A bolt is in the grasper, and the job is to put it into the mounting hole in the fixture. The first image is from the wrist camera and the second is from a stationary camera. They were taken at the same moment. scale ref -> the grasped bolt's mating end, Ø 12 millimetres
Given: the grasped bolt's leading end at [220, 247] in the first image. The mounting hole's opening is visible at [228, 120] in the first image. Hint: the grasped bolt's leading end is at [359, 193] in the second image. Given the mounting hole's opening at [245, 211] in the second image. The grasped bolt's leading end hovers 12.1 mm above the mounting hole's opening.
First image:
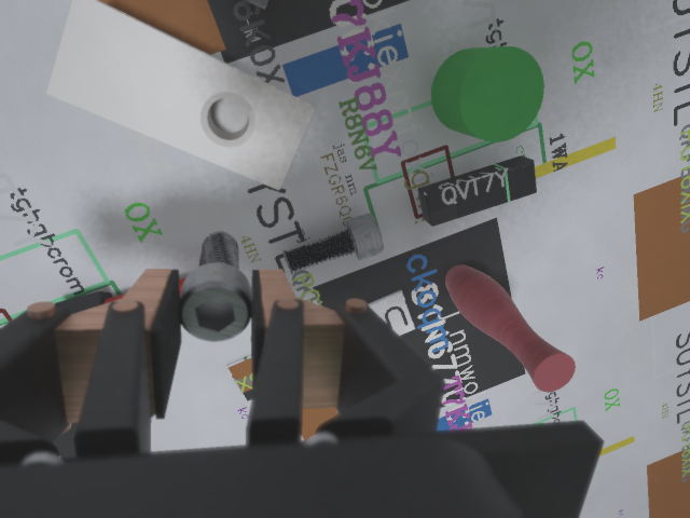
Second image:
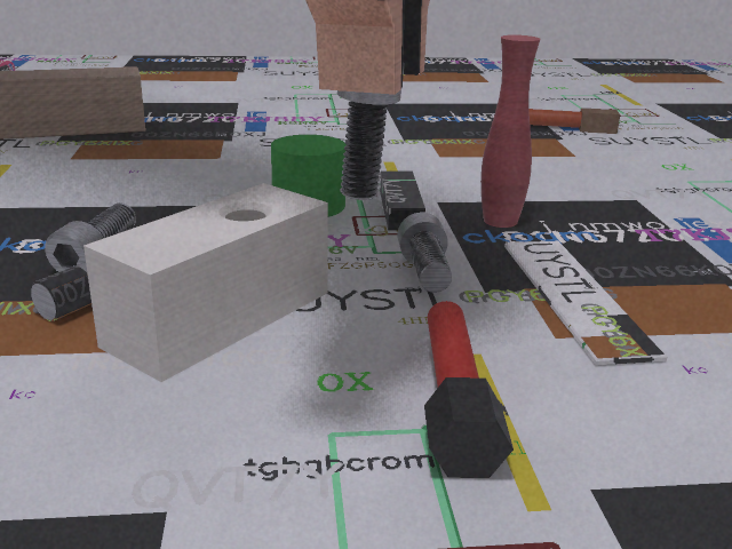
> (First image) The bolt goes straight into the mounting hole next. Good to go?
No. Tilt the bolt's tail end 4° toward the top of the picture, pivoting on its tip. Shift the bolt 6 mm to the right and 39 mm toward the top of the picture. Then guide it straight in.
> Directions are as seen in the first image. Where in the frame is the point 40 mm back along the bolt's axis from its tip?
[215, 311]
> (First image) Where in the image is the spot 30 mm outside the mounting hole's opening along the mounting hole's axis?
[225, 132]
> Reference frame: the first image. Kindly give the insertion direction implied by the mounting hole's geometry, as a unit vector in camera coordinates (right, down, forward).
[-0.20, -0.37, 0.91]
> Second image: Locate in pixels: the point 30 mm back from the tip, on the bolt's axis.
[368, 97]
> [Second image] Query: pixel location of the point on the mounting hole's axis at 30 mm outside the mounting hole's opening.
[241, 121]
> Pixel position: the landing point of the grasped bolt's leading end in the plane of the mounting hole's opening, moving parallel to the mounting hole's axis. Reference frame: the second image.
[358, 229]
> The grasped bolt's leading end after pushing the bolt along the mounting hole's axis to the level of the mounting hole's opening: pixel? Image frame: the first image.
[221, 235]
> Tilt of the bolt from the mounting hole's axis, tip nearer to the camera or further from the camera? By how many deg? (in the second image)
Further, 1°
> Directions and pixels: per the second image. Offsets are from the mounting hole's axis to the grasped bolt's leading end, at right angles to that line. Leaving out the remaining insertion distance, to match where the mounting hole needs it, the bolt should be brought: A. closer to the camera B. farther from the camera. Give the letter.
B
